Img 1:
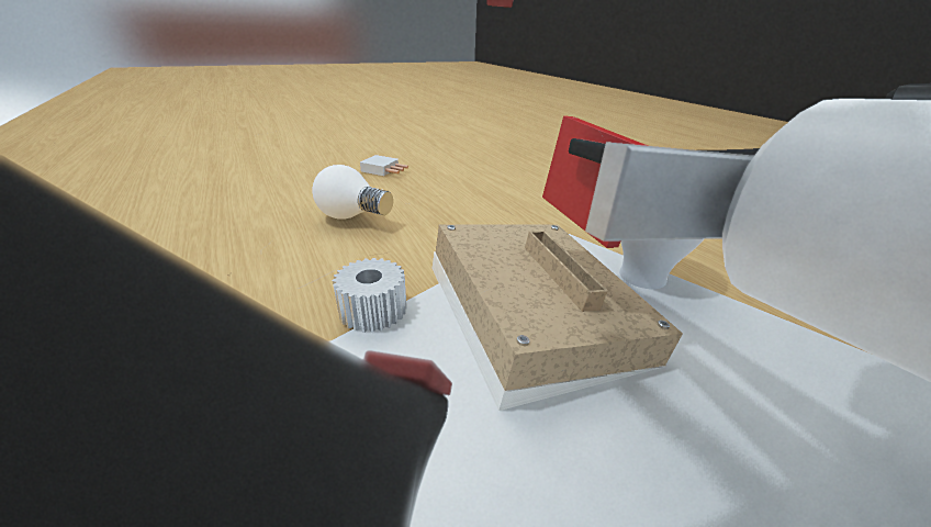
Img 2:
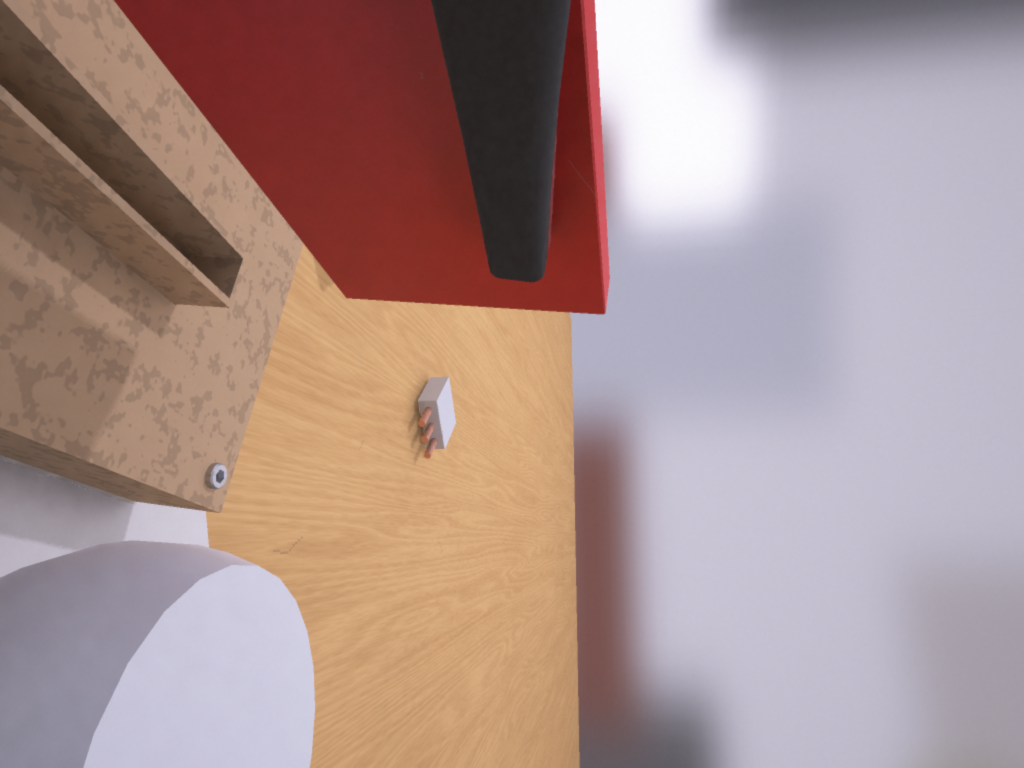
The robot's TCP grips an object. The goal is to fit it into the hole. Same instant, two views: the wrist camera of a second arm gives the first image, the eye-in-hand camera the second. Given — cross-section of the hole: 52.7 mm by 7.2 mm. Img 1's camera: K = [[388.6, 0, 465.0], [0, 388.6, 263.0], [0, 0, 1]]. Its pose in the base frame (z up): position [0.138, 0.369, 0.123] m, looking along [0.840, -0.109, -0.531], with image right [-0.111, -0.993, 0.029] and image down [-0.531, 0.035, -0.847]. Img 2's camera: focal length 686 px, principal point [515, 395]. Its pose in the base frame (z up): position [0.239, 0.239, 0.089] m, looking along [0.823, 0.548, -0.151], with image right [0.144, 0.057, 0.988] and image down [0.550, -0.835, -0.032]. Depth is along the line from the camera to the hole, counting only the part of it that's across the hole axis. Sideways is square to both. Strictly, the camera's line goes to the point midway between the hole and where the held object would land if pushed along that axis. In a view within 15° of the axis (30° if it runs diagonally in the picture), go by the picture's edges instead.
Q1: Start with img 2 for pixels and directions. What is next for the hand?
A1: It's lined up and straight, so guide it straight in.
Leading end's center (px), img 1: [575, 219]
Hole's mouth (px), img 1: [563, 257]
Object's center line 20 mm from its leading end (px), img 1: [589, 175]
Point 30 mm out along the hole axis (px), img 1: [583, 196]
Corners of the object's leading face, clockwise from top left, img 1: [541, 197], [552, 197], [618, 247], [606, 248]
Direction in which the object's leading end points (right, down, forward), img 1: [-0.15, 0.86, 0.49]
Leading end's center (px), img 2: [264, 165]
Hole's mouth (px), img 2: [120, 162]
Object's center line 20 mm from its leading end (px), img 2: [432, 169]
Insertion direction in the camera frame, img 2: [-0.98, -0.09, 0.20]
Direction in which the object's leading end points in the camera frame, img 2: [-0.98, -0.09, 0.20]
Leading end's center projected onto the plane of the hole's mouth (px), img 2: [121, 162]
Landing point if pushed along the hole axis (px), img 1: [563, 257]
